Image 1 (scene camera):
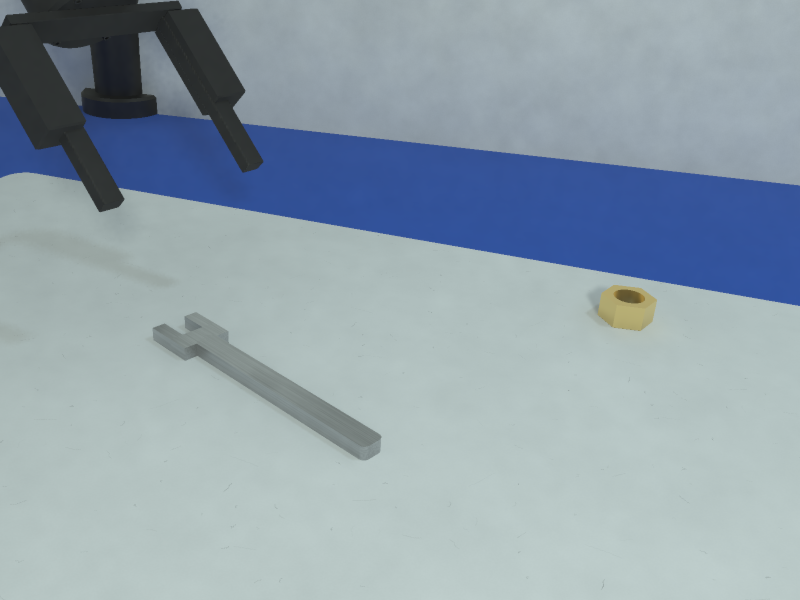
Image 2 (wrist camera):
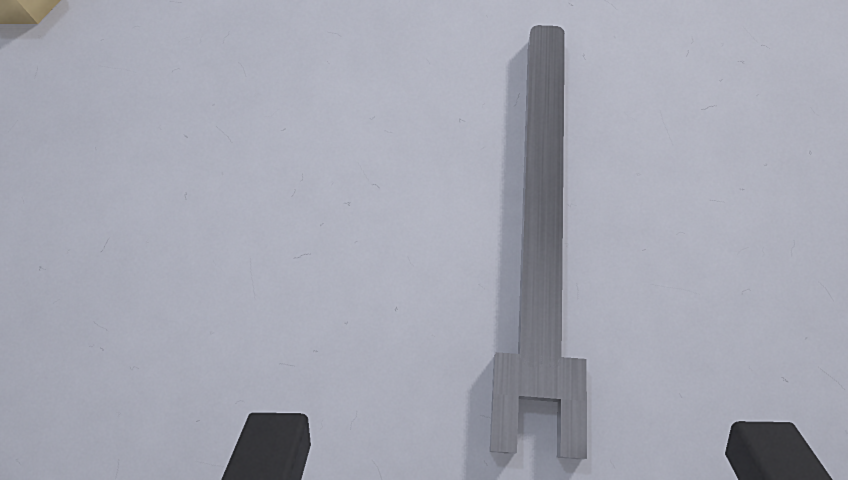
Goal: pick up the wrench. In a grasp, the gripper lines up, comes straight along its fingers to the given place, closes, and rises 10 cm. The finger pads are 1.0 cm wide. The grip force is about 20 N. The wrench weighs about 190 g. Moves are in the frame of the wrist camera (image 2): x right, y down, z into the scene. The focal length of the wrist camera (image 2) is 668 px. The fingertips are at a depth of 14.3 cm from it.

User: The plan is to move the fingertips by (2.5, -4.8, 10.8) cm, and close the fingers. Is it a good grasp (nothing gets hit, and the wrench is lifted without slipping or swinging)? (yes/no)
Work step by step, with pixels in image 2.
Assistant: Open fingertips: (424, 222) and (662, 224)
Their height above the table: 0.7 cm
Way in: clear.
The fingers overlap it by 0.7 cm from their tips.
Width at the pads: 1.4 cm
Once gripped, the pads press on it about 5° from head-on.
Weight: about 190 g
Center of mass: (541, 238)
The pads can hold that.
Answer: yes
